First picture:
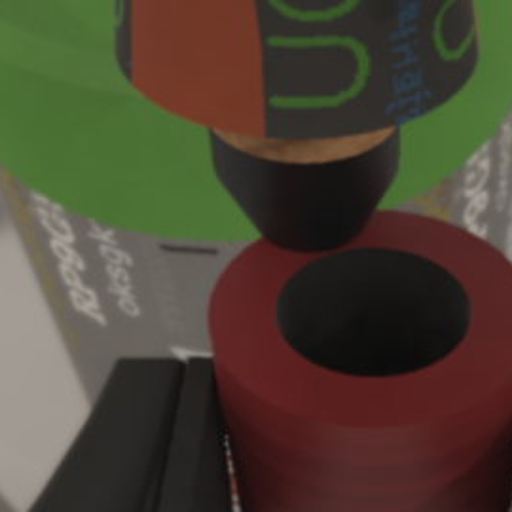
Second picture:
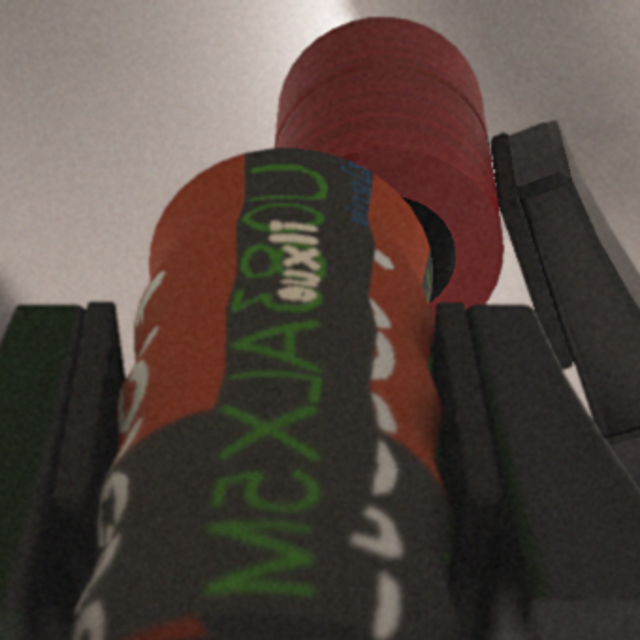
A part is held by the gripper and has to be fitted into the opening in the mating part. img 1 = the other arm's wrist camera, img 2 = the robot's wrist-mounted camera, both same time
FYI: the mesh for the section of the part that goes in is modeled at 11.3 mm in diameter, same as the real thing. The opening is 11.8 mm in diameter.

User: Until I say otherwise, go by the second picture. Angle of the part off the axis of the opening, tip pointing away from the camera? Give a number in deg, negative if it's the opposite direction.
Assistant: 1

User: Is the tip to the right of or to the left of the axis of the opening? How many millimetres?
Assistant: 7.1 mm left

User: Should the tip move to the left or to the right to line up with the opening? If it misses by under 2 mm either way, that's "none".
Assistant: right

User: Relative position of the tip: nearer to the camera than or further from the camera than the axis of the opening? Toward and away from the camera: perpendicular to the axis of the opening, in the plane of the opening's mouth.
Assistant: nearer

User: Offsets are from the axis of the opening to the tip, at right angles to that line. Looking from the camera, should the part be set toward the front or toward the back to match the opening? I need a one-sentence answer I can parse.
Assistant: It should be set toward the back.
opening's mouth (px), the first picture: (373, 309)
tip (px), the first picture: (310, 218)
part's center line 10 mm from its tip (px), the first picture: (301, 69)
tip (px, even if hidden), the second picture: (296, 192)
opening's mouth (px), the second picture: (384, 259)
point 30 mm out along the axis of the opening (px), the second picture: (392, 527)
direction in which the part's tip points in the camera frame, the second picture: [0.00, -0.75, 0.66]
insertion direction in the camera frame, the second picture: [0.00, -0.76, 0.65]
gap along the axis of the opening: 0.2 mm
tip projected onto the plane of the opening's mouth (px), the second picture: (296, 191)
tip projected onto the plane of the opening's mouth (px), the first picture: (310, 221)
